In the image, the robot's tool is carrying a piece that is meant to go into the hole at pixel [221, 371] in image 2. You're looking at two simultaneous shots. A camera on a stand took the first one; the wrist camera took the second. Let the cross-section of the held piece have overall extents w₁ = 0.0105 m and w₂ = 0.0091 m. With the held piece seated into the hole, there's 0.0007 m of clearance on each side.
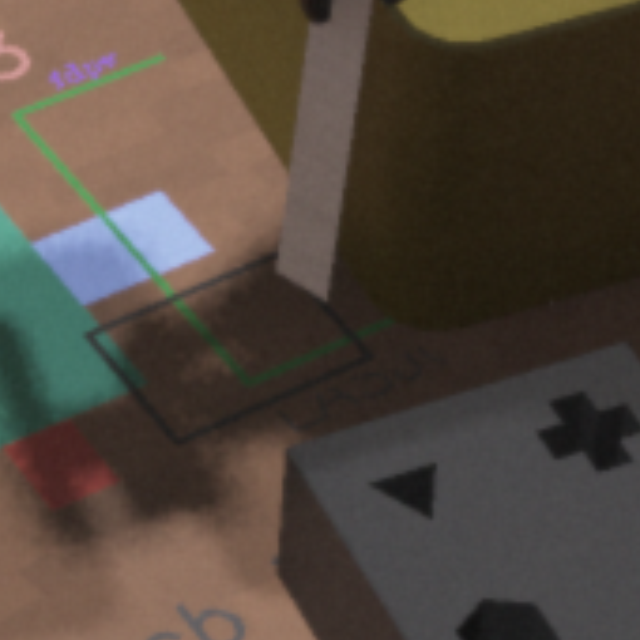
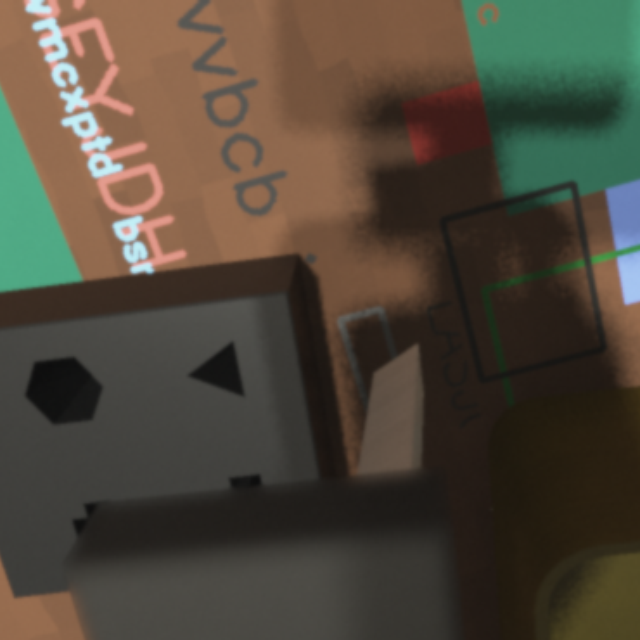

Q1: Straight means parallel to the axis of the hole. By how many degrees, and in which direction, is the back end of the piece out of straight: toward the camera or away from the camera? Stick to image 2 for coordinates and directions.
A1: 2°, away from the camera

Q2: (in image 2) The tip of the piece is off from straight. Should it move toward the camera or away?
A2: away

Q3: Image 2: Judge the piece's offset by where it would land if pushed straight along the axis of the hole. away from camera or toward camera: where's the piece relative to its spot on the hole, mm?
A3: toward camera, 12.3 mm

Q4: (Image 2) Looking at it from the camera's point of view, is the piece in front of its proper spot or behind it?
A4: front

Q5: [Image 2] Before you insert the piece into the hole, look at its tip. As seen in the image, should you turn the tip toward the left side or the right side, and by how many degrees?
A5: The left side, 4 degrees

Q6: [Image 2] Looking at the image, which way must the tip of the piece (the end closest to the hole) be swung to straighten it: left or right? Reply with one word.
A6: left

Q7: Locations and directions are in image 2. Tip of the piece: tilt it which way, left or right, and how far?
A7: 4° to the left

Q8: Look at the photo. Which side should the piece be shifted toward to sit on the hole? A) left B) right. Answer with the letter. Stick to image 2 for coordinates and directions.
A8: A

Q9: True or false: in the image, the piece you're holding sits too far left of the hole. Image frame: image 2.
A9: False
